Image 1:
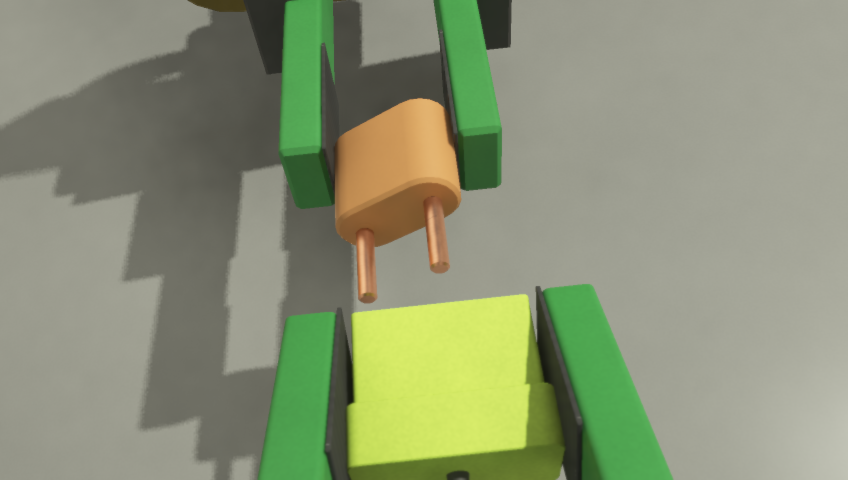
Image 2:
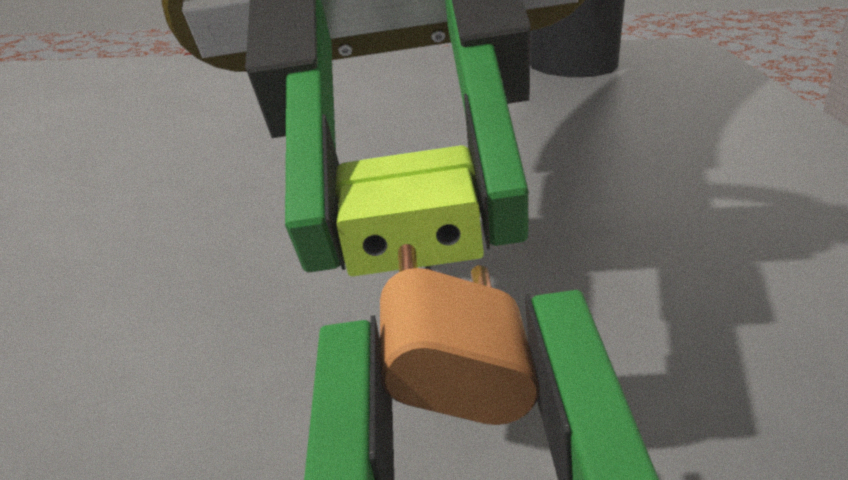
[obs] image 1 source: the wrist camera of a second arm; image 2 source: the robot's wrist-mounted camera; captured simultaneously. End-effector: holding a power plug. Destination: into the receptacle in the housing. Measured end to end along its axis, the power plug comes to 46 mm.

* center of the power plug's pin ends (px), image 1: [403, 284]
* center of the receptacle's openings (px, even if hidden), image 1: [441, 324]
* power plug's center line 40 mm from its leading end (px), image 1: [392, 150]
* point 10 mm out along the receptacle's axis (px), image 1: [437, 284]
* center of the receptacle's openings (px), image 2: [411, 240]
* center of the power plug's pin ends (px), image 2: [443, 261]
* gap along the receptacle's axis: 11.2 mm
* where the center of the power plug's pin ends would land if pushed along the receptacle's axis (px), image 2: [440, 237]
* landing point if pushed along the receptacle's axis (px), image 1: [406, 329]
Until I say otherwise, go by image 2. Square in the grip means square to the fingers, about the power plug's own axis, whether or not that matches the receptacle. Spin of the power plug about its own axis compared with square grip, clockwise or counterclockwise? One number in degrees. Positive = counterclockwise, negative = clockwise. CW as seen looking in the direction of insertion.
-28.1
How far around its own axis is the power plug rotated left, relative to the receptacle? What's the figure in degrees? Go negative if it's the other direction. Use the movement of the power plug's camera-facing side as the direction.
-28.1
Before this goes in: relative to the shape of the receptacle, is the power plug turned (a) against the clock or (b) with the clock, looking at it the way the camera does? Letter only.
b
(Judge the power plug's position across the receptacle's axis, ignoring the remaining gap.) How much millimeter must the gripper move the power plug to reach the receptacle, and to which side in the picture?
7.4 mm to the left
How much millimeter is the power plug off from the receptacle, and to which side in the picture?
7.4 mm to the right
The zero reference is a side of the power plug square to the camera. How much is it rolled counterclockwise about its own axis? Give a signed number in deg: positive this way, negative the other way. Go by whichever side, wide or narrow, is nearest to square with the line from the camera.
-28.1
